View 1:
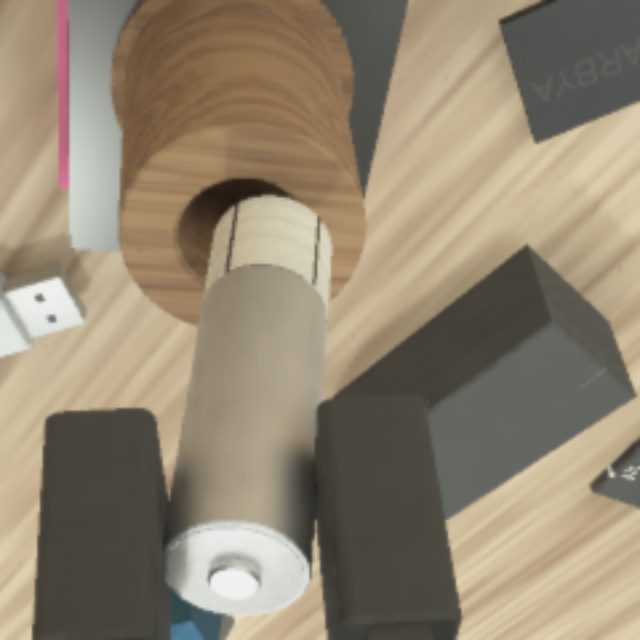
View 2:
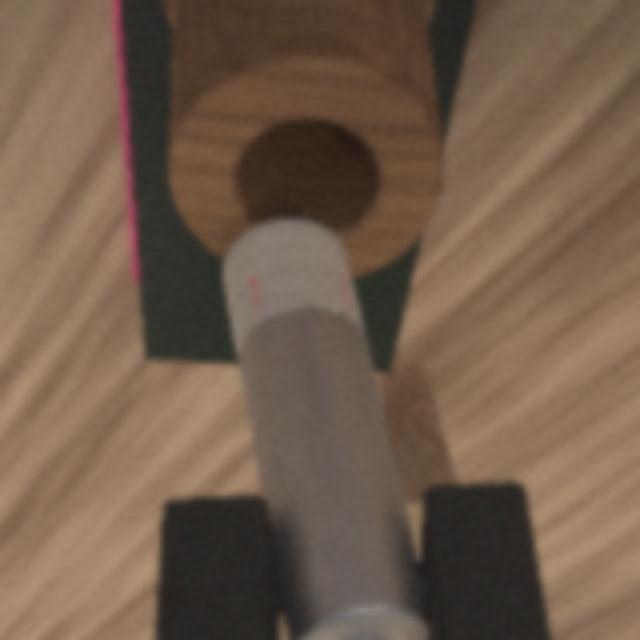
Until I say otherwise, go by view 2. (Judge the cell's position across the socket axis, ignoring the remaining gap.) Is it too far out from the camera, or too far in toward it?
Too far out from the camera, 4.6 mm.
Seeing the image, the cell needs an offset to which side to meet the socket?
The right
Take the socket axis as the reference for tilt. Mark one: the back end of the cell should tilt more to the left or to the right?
left
